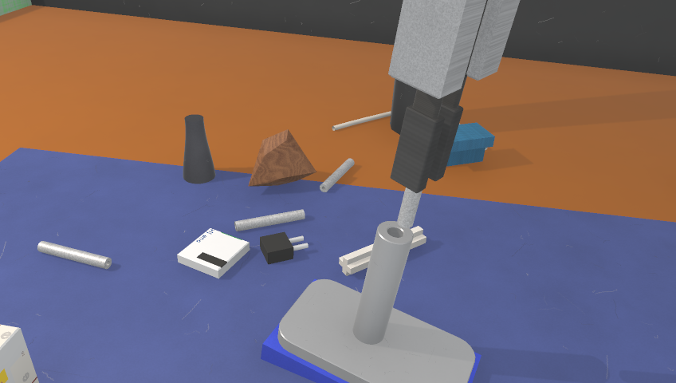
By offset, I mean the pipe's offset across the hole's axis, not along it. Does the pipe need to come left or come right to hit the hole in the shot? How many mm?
Left, 2.9 mm
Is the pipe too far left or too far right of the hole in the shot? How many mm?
Right, 2.9 mm
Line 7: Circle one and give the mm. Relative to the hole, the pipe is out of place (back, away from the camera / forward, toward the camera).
Forward, toward the camera, 1.8 mm
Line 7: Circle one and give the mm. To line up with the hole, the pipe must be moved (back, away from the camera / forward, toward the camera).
Back, away from the camera, 1.8 mm
